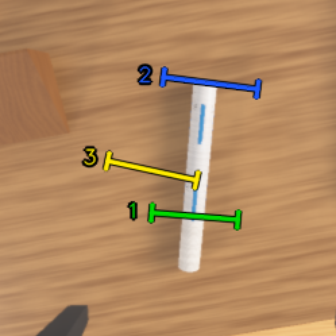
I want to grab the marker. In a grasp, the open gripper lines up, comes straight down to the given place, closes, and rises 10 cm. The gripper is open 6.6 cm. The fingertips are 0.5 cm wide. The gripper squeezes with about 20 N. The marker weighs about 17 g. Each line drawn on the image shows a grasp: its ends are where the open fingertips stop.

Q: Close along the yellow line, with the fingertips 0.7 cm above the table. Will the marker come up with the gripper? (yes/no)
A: no
